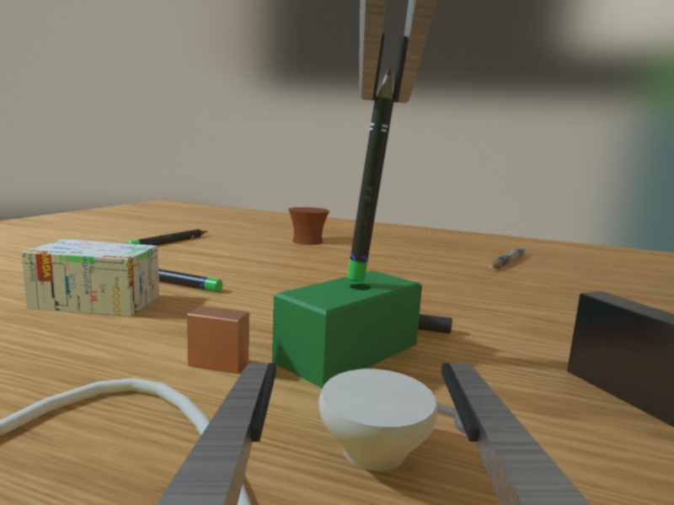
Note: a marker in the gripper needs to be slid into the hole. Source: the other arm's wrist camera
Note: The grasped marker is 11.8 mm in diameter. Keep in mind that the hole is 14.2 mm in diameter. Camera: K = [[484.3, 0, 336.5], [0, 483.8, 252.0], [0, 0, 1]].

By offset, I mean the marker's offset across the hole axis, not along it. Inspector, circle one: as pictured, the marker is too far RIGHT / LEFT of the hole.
Left
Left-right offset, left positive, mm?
3 mm
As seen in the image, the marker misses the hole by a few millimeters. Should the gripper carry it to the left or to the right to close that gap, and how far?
To the right, 3 mm
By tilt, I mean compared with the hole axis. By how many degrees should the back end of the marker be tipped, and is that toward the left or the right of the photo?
5°, toward the left.
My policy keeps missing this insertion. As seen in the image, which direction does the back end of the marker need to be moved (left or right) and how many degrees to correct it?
Left, 5 degrees
